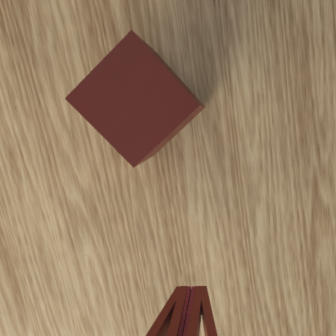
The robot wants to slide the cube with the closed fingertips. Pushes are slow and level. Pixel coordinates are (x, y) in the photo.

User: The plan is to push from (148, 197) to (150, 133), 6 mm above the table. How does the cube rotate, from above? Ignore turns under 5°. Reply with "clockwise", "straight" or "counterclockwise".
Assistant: straight
